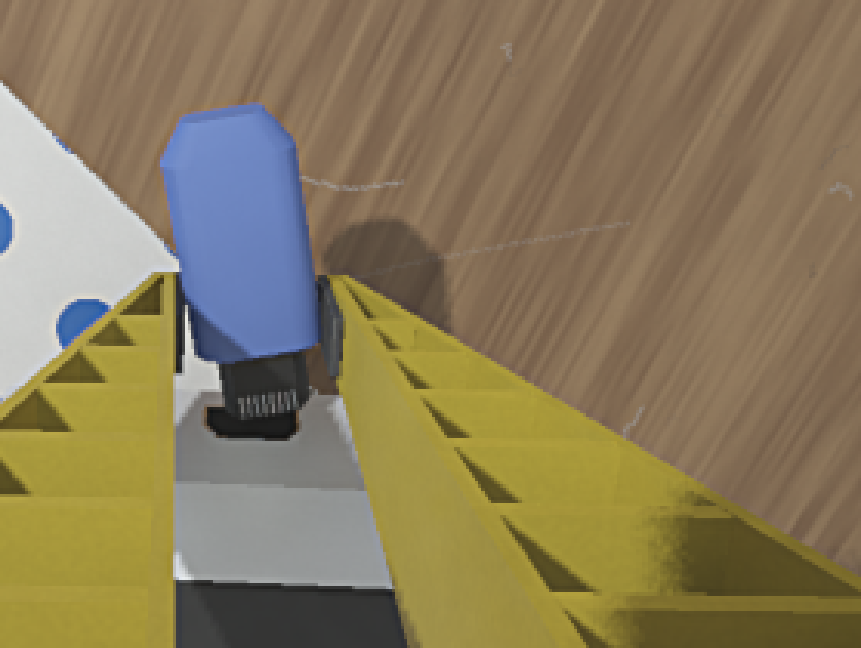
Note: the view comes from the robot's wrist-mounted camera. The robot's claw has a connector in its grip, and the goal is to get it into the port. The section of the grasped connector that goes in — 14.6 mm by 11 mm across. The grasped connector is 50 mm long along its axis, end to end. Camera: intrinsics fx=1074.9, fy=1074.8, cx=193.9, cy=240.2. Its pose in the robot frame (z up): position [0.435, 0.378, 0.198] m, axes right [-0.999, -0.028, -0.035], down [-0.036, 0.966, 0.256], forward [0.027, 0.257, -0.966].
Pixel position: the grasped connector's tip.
(267, 402)

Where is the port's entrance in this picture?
(251, 423)

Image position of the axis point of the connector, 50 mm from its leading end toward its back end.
(221, 114)

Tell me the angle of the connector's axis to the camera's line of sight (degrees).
65°

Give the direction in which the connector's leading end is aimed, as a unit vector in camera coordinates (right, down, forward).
[0.16, 0.95, 0.28]

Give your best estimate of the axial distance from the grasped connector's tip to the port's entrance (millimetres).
2.6 mm

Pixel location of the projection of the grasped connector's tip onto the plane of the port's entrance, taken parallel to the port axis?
(267, 415)

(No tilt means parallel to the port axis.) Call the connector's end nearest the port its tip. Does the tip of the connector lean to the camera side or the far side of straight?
It leans to the far side, by 3°.

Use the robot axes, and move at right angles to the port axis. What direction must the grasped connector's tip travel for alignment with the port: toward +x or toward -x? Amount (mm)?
+x, 2.7 mm

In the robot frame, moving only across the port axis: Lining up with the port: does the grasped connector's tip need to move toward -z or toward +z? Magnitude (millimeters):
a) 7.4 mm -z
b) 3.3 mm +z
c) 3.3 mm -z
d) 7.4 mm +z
b

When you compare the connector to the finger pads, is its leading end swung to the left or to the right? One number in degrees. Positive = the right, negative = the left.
11

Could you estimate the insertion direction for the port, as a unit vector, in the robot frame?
[0.00, 1.00, 0.00]

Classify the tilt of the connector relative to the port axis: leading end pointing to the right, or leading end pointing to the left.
right

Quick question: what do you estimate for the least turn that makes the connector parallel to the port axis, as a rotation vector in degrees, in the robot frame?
[2, 0, -11]

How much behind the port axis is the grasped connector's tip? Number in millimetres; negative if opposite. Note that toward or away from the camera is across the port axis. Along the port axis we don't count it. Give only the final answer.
3.5

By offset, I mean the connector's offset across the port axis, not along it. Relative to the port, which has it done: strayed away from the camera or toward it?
away

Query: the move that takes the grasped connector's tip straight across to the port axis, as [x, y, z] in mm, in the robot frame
[2.7, 0.0, 3.3]
